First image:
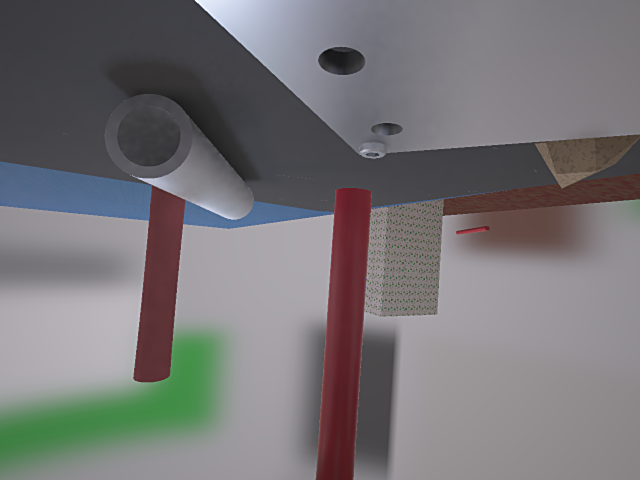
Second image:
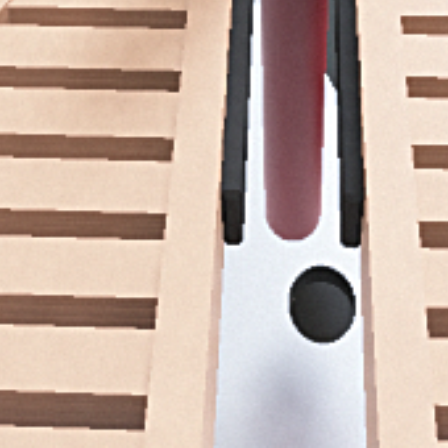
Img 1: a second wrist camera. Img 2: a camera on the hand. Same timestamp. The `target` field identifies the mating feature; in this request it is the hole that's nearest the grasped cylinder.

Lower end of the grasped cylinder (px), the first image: [353, 191]
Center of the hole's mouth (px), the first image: [341, 61]
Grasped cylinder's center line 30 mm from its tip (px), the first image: [339, 404]
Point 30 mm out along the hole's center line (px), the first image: [327, 267]
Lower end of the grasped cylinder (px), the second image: [292, 210]
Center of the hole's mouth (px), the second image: [322, 303]
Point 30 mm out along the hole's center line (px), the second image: [328, 146]
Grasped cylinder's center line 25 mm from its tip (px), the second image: [293, 53]
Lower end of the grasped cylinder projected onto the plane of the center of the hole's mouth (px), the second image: [292, 303]
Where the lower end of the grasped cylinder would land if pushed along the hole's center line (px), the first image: [362, 63]
